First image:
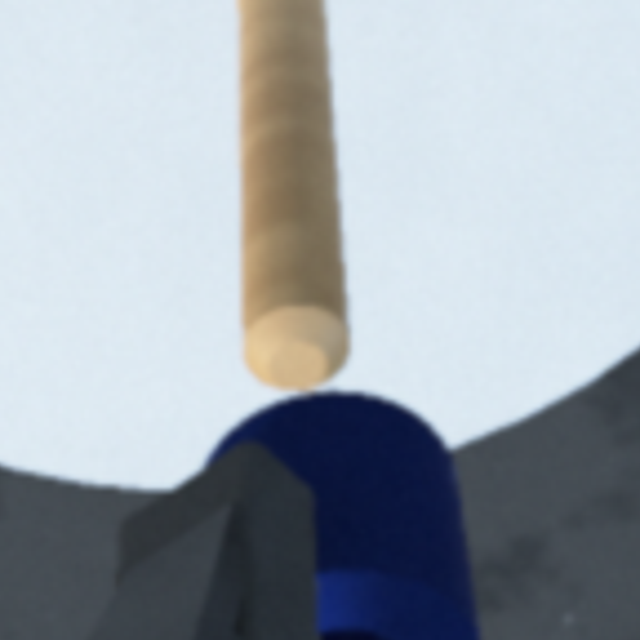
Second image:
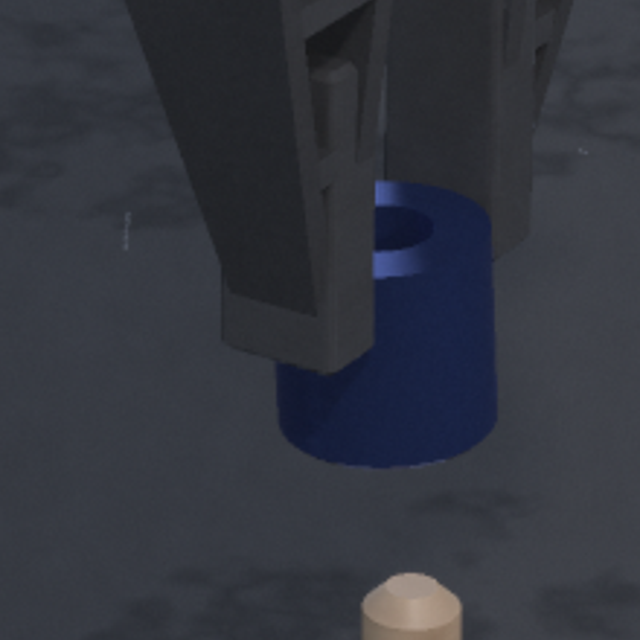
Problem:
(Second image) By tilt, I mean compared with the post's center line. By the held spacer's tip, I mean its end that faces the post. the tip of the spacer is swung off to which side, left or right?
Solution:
right
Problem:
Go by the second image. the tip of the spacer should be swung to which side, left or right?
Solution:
left
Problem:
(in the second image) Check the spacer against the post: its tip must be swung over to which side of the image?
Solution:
Left
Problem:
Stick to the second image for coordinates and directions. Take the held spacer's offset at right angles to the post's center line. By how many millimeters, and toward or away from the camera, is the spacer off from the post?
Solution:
0.7 mm away from the camera.
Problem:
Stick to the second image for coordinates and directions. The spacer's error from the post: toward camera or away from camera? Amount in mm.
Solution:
Away from camera, 0.7 mm.
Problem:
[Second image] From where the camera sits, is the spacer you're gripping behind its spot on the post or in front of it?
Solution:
Behind
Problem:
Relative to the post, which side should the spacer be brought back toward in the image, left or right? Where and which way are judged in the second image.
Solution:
Right
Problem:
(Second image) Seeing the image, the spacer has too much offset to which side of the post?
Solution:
The left
